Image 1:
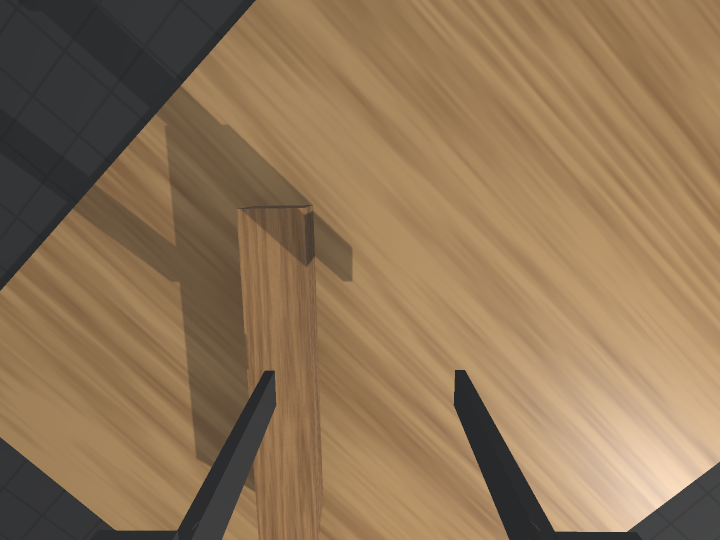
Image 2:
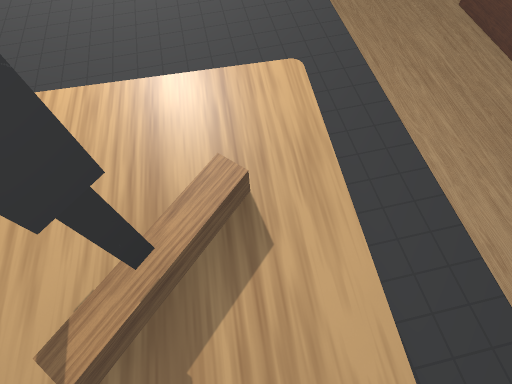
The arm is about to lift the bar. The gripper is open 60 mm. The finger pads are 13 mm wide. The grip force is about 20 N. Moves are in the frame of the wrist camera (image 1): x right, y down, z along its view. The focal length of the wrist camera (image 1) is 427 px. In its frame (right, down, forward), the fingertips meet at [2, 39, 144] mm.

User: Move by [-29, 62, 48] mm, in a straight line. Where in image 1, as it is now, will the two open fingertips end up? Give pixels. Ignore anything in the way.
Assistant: [232, 494] and [365, 495]

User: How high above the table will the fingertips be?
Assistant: -2 mm

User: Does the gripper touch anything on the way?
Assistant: Yes

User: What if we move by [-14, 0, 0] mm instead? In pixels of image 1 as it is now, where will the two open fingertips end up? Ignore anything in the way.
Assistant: [234, 388] and [412, 388]

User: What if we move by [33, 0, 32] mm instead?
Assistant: [370, 365] and [516, 365]

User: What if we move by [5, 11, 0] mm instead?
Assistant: [289, 421] and [467, 421]
